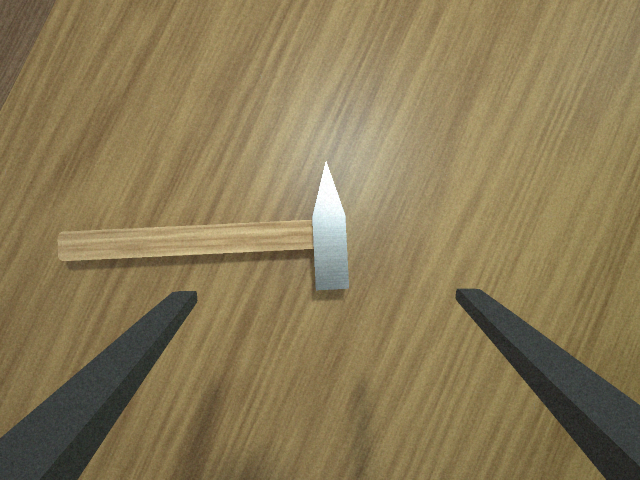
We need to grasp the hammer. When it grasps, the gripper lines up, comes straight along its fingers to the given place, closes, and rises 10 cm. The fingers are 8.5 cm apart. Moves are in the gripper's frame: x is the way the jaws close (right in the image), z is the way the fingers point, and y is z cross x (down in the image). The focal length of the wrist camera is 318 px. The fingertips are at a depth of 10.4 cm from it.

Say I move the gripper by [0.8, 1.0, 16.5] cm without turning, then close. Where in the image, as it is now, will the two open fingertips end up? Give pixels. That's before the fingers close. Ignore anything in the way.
[277, 213] and [379, 213]

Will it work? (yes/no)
yes

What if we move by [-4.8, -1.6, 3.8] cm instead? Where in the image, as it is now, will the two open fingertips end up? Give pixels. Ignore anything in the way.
[110, 220] and [311, 219]

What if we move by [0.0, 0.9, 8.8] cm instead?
[250, 239] and [391, 238]

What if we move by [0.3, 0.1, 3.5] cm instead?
[233, 258] and [428, 257]

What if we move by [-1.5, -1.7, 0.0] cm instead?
[142, 246] and [416, 245]
